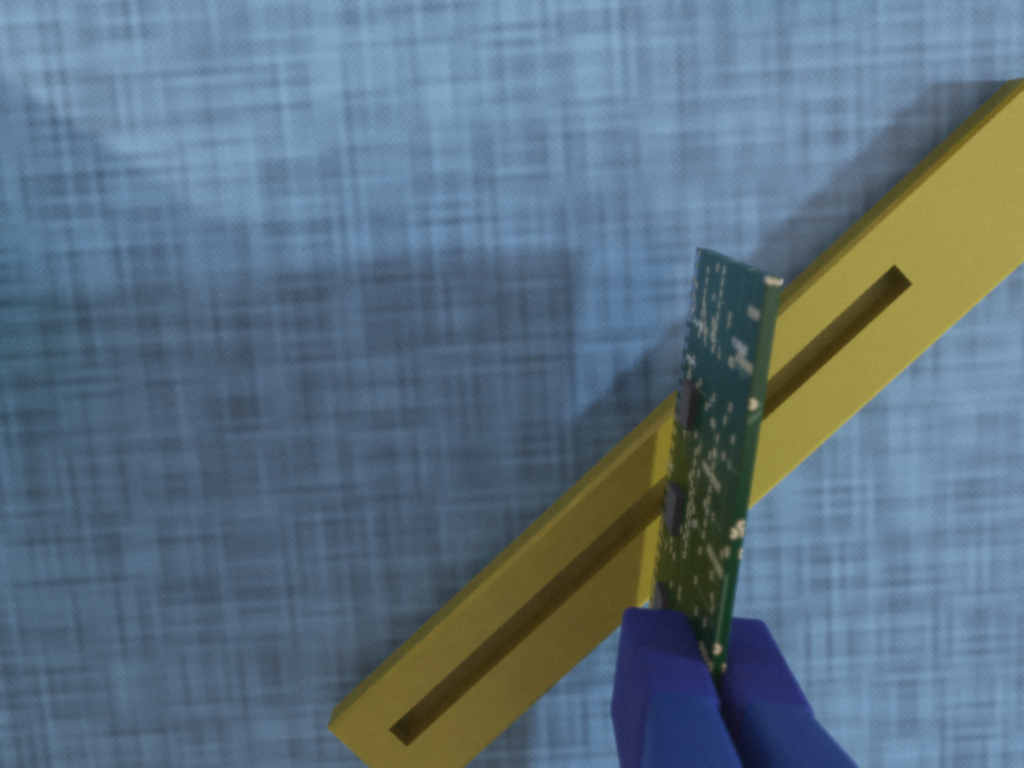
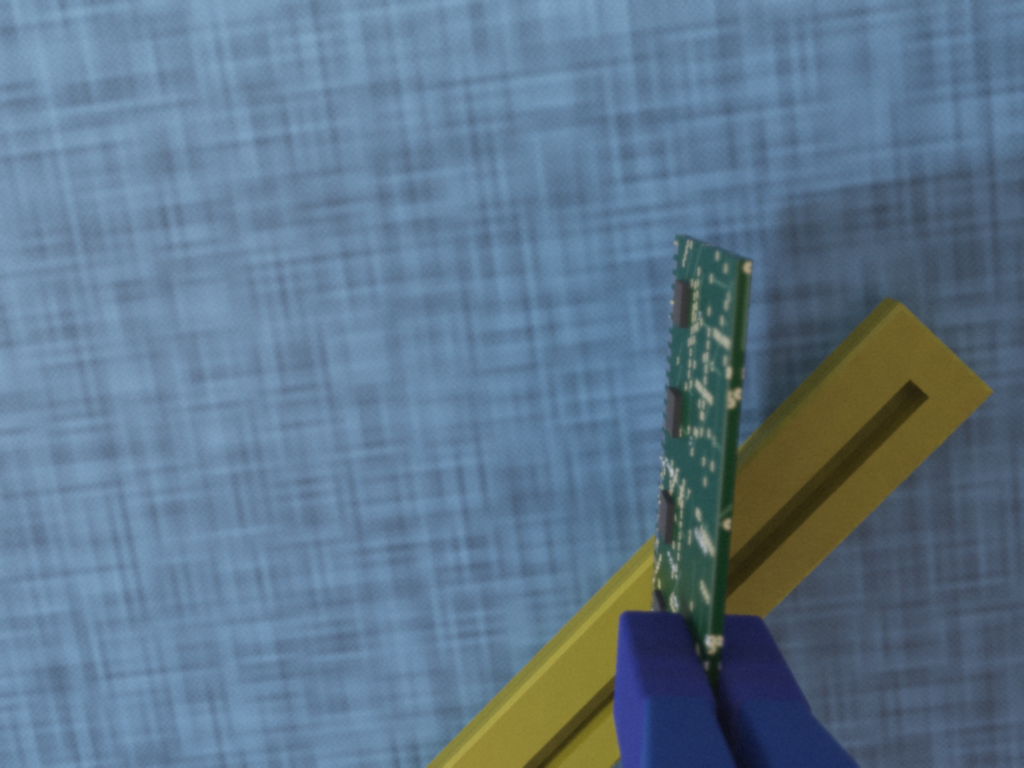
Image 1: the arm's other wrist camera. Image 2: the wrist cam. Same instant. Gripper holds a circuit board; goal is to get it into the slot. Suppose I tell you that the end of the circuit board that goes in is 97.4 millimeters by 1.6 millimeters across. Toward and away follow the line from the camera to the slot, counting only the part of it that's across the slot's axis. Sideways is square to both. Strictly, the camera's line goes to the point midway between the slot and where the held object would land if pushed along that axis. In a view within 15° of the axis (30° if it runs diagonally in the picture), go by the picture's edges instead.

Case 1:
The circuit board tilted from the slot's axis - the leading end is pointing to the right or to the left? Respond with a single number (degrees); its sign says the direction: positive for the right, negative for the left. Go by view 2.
-1

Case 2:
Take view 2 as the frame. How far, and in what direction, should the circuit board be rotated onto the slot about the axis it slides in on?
40 degrees clockwise

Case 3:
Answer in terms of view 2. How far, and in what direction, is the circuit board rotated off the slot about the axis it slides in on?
40 degrees counterclockwise

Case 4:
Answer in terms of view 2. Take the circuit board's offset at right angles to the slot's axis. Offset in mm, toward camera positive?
10.2 mm

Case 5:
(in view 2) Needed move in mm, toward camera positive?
-10.2 mm
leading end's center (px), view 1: [656, 584]
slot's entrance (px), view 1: [641, 514]
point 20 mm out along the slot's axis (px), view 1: [659, 560]
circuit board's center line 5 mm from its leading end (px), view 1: [660, 597]
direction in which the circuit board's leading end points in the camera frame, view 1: [0.01, -0.18, 0.98]
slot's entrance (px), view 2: [674, 633]
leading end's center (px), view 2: [657, 574]
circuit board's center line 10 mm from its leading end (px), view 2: [666, 599]
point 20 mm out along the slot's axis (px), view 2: [693, 694]
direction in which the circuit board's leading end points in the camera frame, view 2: [0.01, -0.18, 0.98]
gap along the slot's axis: 1.7 mm
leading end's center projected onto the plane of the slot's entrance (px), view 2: [656, 569]
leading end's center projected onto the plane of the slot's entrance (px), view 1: [655, 580]

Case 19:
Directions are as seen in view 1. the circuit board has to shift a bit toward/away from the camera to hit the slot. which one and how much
toward, 10.1 mm

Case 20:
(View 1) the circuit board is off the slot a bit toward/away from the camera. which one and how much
away, 10.1 mm
